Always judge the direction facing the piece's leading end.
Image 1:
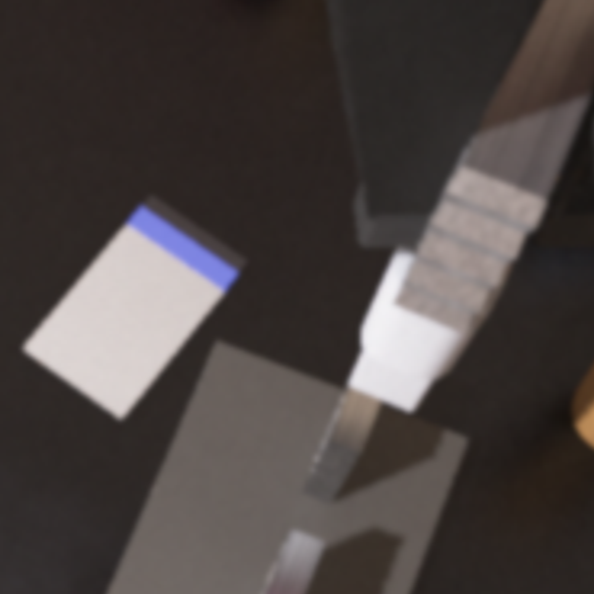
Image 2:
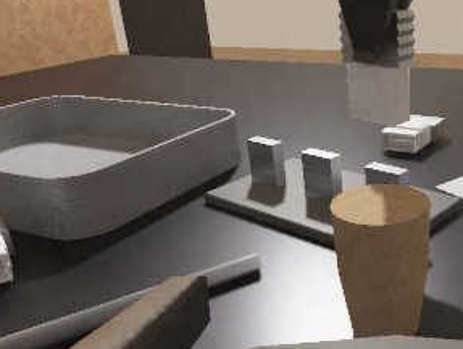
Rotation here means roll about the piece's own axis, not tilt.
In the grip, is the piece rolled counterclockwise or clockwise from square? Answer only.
Counterclockwise

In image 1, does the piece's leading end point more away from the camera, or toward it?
Away
